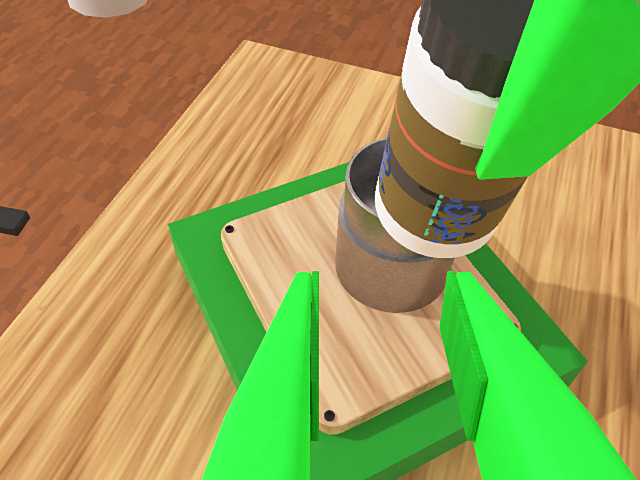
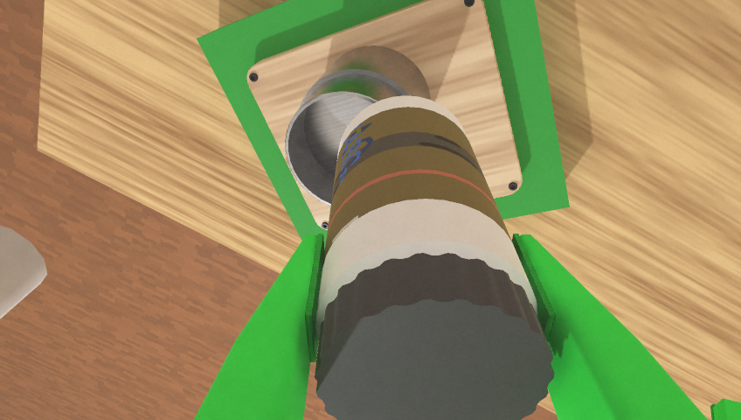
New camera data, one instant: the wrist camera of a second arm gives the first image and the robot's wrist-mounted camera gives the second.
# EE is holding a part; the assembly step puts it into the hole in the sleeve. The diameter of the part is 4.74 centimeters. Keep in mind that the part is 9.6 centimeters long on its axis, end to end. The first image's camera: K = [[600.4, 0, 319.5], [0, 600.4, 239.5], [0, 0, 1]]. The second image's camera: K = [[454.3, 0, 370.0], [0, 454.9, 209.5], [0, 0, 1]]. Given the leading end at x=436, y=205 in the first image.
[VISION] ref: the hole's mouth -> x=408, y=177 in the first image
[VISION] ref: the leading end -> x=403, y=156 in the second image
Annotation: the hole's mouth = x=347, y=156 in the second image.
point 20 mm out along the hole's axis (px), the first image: x=415, y=140
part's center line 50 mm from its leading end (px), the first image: x=470, y=119
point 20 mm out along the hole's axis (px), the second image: x=335, y=181
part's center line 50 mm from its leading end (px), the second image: x=414, y=239
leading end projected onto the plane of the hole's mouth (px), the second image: x=405, y=148
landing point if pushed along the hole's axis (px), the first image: x=433, y=217
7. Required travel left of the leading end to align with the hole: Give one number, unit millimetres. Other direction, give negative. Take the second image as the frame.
19.5
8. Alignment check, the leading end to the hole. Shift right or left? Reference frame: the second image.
left
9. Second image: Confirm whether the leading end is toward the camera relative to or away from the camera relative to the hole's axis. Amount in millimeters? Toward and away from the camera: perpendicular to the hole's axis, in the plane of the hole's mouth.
toward, 12.3 mm
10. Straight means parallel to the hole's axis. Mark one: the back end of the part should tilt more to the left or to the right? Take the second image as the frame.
left
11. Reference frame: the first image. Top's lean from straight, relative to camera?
10° toward the camera.
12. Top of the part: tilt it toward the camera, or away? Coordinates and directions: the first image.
Away
